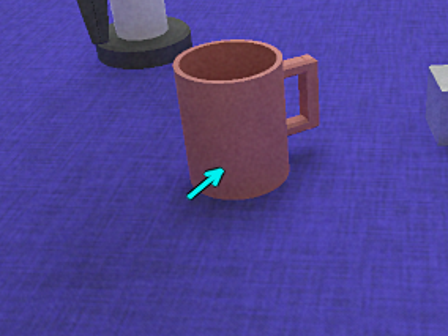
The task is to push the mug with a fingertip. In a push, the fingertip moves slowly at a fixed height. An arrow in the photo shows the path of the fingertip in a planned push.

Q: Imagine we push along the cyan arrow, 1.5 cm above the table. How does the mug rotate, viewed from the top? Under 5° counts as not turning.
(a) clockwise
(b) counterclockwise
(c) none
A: c
